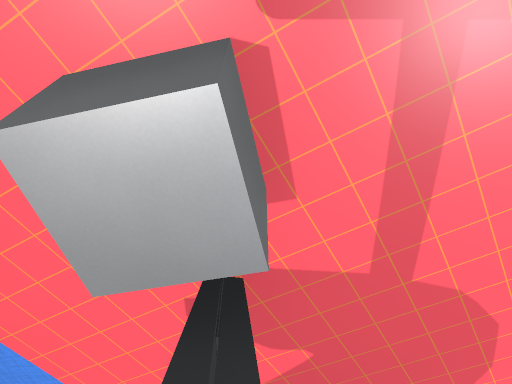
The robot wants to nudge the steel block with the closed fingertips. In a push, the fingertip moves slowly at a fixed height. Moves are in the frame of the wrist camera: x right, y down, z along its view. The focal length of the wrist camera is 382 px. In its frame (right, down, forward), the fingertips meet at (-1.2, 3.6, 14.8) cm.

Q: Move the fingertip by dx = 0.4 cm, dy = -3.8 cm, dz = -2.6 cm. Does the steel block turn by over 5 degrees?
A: Yes.

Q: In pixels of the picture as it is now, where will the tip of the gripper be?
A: (230, 186)
